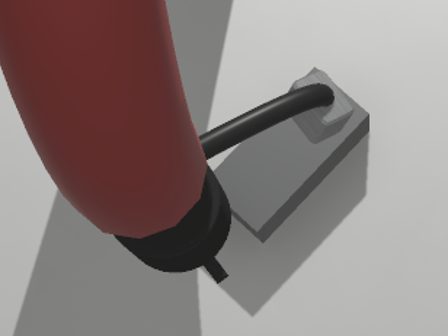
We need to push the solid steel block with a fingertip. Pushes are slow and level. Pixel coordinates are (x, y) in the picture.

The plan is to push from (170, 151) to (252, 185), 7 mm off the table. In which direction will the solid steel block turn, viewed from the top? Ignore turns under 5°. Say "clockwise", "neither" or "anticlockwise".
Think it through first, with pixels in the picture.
In the picture, it goes mostly right.
The center of mass is at (288, 155). Projected to the push's height, it's at (290, 160).
The push's line passes below the center of mass.
Pushing right, below the center of mass, turns it counterclockwise.
Answer: anticlockwise
